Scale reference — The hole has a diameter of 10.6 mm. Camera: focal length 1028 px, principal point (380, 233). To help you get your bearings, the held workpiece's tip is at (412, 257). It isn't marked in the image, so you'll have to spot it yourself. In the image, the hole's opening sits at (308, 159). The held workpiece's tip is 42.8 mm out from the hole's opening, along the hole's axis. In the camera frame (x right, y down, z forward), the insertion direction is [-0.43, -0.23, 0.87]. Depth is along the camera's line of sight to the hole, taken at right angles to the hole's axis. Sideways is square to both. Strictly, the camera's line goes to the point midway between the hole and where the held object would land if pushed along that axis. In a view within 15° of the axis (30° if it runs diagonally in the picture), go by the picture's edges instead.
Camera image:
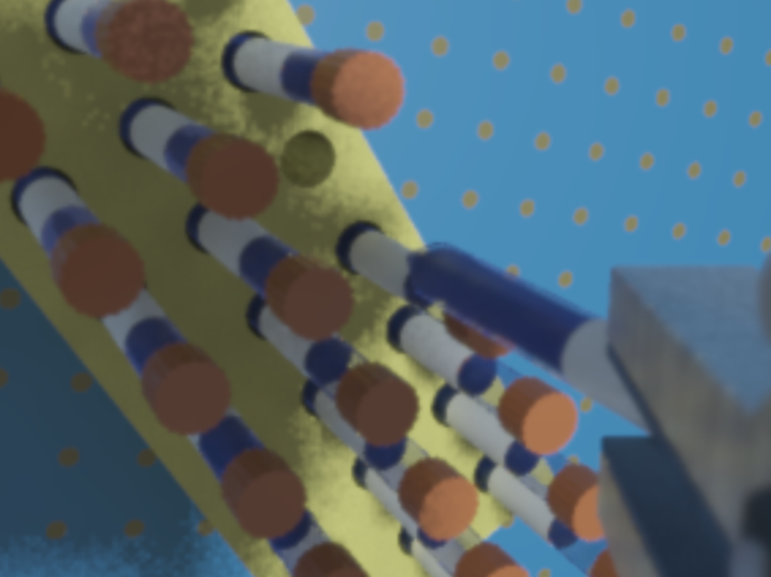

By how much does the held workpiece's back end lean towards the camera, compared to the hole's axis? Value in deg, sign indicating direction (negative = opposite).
0
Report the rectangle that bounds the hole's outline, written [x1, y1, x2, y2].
[280, 129, 335, 188]
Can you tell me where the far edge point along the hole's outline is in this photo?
(332, 171)
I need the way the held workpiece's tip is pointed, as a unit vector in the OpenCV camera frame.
[-0.43, -0.23, 0.87]
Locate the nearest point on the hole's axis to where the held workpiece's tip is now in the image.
(419, 208)
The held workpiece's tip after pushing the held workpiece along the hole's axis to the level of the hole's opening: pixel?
(303, 198)
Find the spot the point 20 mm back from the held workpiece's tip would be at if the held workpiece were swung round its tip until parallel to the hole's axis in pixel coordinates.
(484, 296)
